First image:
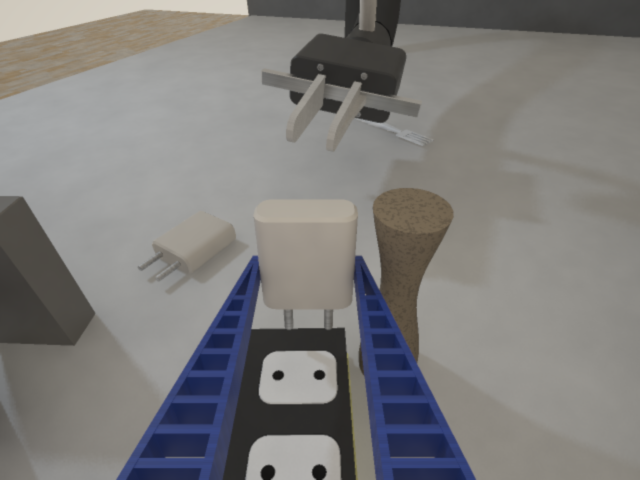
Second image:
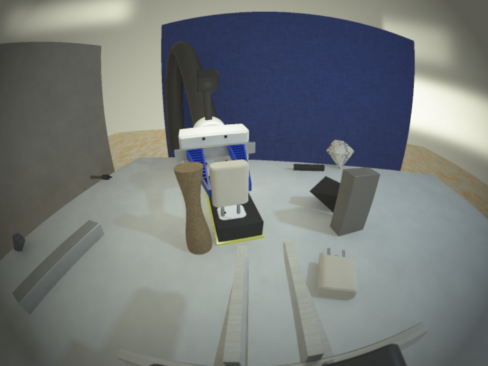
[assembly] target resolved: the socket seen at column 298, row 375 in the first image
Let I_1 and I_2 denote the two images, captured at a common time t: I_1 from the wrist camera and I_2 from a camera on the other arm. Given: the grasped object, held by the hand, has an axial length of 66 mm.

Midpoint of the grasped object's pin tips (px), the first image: x=308, y=326
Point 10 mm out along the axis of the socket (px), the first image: x=297, y=361
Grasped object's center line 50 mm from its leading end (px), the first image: x=306, y=241
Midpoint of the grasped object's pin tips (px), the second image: x=230, y=214
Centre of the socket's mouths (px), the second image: x=231, y=211
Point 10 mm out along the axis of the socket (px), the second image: x=231, y=205
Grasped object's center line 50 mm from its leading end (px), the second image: x=229, y=177
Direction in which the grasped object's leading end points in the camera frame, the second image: [-0.01, 0.86, 0.52]
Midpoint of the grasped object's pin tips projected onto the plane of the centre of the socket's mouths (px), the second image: x=231, y=221
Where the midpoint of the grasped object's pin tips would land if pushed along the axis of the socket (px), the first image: x=309, y=342

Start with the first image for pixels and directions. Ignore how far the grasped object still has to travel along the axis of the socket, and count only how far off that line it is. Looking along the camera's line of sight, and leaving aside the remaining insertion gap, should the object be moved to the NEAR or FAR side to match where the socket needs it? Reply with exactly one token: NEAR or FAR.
NEAR

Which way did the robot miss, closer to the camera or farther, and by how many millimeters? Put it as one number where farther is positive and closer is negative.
+18 mm

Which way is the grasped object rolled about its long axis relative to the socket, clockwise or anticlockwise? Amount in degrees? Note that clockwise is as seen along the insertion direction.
0.0 degrees

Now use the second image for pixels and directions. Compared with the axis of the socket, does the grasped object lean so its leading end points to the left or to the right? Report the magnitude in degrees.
Right, 1.0 degrees
